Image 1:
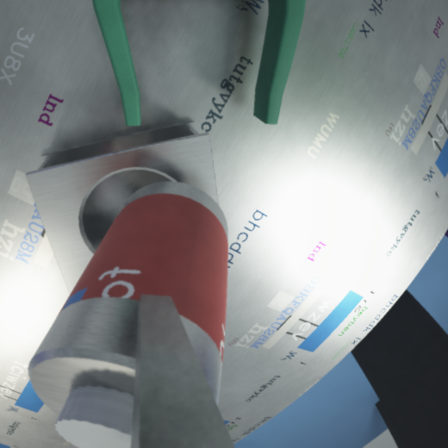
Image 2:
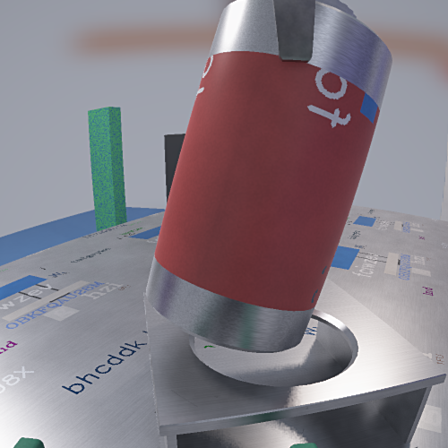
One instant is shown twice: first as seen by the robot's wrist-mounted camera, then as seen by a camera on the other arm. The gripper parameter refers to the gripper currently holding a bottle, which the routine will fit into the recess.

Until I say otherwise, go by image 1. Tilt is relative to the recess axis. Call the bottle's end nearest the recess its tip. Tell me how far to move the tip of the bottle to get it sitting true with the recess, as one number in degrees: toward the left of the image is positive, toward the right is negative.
17°

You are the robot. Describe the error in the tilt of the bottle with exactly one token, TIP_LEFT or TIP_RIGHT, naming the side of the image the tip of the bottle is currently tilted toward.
TIP_RIGHT

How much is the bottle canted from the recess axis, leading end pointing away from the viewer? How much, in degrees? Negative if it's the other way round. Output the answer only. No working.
-1

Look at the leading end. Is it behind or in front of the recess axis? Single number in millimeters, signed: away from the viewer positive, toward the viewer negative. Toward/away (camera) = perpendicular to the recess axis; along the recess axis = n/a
5

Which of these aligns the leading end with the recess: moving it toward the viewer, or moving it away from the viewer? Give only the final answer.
toward
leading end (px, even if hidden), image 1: [172, 231]
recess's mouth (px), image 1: [136, 222]
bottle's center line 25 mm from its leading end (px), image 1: [165, 257]
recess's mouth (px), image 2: [274, 335]
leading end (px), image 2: [224, 313]
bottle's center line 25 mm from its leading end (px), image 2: [243, 252]
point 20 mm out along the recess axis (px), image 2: [277, 289]
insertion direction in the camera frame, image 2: [0.02, 0.90, 0.44]
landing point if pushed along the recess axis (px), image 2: [224, 334]
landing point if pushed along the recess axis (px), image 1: [170, 223]

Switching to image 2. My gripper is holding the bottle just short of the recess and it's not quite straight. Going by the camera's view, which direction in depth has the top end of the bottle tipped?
Away from the camera

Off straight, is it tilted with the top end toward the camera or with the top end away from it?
Top away
